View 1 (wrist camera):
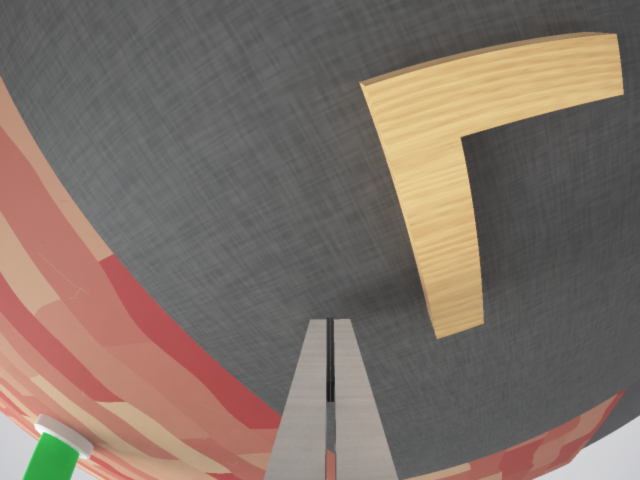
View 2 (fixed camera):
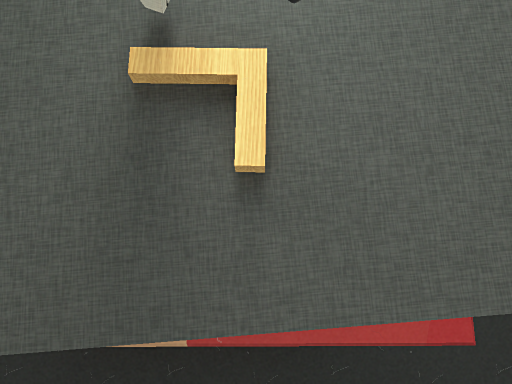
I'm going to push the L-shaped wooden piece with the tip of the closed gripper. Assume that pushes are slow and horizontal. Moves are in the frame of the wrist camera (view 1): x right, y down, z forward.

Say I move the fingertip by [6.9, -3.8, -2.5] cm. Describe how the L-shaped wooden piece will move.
It slides, and turns counterclockwise by about 35° (seen from above).
